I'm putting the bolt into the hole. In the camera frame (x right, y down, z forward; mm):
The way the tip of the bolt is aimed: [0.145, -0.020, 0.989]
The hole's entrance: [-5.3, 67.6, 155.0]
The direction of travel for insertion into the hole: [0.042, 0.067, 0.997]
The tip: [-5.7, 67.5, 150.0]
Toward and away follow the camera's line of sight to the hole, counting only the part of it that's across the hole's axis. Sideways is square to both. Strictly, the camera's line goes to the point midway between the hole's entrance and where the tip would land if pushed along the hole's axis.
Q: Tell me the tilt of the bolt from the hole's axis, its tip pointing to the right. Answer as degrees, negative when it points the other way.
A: 5
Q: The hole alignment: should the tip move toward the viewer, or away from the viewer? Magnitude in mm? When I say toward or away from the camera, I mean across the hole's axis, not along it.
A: 0.3 mm toward
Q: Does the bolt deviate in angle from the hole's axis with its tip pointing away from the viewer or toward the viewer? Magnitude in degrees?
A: 6 deg toward
